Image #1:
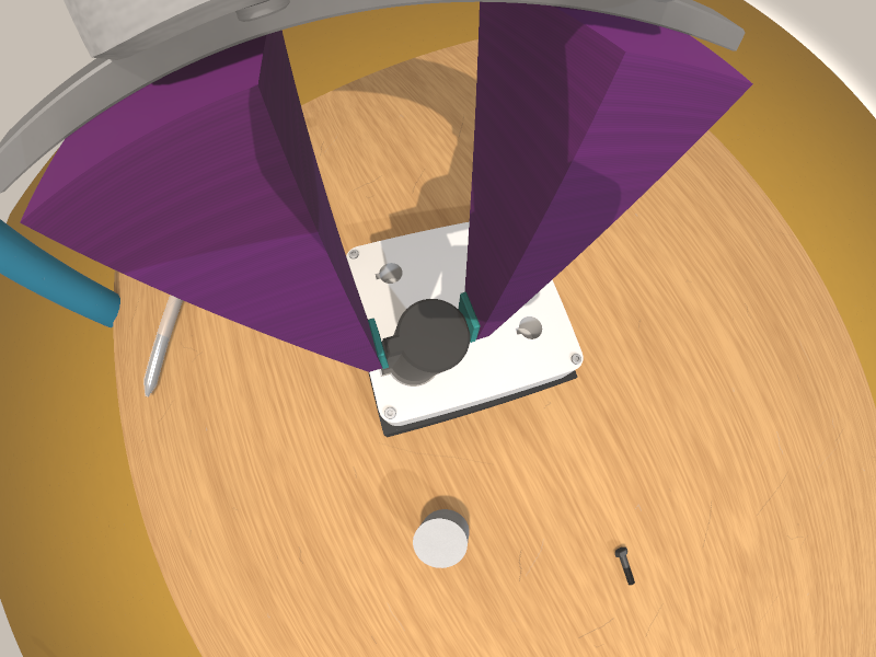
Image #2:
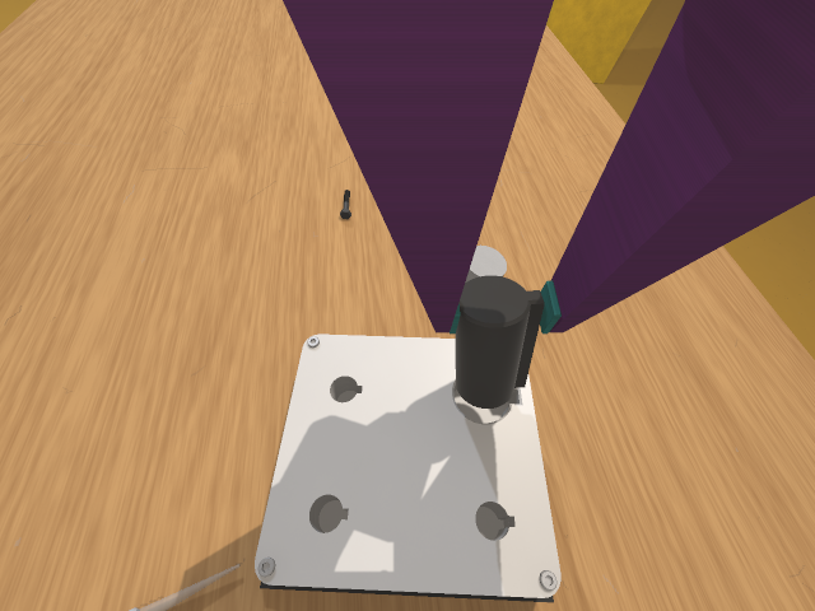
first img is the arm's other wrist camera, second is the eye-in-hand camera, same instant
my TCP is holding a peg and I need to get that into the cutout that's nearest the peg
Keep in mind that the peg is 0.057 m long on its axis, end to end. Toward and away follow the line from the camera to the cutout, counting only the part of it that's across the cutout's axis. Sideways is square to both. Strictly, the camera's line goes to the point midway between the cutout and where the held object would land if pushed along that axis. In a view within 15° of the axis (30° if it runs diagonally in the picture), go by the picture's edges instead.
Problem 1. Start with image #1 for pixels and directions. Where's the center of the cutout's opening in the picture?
(413, 359)
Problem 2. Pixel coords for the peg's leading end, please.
(414, 354)
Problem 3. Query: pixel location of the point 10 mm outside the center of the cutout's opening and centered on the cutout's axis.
(412, 353)
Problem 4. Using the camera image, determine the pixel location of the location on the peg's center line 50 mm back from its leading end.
(431, 337)
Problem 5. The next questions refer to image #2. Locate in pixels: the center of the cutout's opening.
(482, 394)
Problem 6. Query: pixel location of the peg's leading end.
(484, 384)
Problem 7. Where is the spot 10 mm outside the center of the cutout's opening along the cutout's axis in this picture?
(485, 386)
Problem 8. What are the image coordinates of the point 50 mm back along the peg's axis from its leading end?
(491, 310)
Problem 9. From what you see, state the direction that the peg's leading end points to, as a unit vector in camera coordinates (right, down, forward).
[0.10, 0.70, 0.70]
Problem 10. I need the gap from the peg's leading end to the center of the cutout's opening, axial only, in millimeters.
10.7 mm
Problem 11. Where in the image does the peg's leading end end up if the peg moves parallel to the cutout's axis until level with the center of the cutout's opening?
(480, 392)
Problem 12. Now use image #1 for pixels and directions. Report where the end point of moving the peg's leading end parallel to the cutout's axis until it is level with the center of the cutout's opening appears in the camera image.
(415, 360)
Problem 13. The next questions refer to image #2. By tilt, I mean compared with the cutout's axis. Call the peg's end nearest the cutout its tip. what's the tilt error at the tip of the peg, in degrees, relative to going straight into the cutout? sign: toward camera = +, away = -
+6°
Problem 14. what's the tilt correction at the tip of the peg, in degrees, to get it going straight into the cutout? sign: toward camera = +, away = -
-6°
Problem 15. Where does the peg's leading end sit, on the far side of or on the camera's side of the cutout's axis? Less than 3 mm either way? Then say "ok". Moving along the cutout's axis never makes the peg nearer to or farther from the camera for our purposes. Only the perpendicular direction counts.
ok
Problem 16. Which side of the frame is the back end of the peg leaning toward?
Left
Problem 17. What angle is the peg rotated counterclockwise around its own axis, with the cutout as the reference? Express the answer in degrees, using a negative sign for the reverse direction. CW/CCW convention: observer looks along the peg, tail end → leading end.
2
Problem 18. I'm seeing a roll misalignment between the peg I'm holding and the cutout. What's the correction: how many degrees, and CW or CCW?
2° CW
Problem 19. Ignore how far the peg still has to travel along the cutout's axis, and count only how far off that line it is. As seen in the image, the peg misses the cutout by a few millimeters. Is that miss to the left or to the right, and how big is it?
To the left, 1.0 mm
